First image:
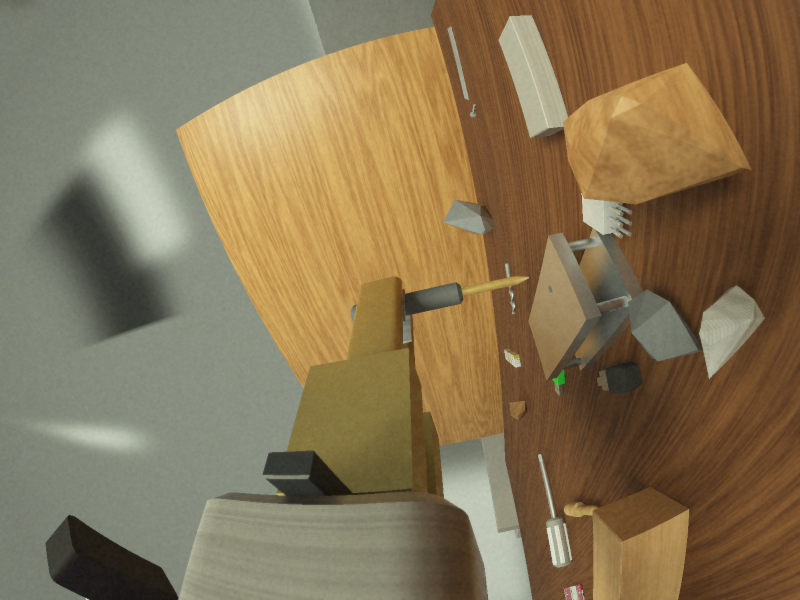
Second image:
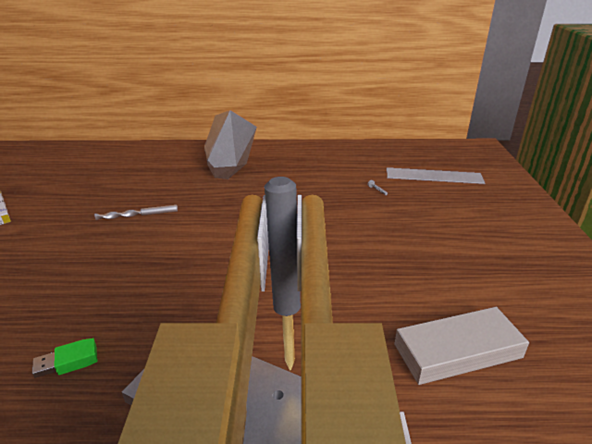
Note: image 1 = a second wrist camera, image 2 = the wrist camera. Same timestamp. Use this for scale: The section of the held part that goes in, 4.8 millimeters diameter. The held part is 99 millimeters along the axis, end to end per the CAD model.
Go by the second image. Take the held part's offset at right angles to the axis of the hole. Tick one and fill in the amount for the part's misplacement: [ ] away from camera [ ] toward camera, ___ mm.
Away from camera, 6 mm
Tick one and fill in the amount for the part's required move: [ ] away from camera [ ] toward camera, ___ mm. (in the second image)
Toward camera, 6 mm
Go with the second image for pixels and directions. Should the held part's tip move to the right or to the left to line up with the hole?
Left
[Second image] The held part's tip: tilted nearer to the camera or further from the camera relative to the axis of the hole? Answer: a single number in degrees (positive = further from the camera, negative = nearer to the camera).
-3
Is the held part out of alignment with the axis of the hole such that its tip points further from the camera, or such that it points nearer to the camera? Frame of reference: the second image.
Nearer
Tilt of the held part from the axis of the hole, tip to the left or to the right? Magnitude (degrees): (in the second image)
Right, 1°
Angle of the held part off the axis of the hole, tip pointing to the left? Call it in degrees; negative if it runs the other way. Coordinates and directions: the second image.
-1
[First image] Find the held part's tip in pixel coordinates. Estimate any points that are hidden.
[528, 277]
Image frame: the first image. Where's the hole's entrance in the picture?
[550, 289]
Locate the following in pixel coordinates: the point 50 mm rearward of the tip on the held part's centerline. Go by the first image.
[438, 297]
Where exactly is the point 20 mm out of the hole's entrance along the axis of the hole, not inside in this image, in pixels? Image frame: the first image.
[515, 297]
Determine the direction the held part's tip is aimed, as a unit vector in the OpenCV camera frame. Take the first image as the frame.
[0.96, -0.21, -0.20]
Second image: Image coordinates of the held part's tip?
[290, 369]
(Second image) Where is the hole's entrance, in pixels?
[278, 394]
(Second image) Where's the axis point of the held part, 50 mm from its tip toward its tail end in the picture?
[285, 286]
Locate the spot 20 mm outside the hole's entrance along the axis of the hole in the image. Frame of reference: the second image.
[276, 367]
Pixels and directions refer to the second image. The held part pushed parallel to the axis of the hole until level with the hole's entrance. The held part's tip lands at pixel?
[290, 382]
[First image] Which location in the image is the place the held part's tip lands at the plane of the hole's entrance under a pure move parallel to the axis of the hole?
[545, 273]
